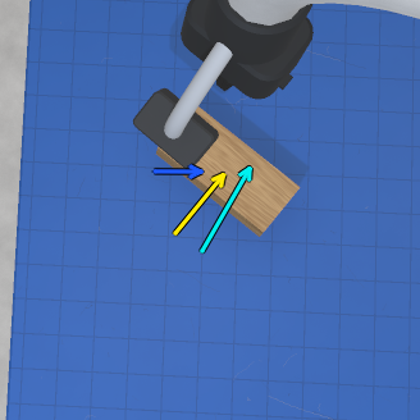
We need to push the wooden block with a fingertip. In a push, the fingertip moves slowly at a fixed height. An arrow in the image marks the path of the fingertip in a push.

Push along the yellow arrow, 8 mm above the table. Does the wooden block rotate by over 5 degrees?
No
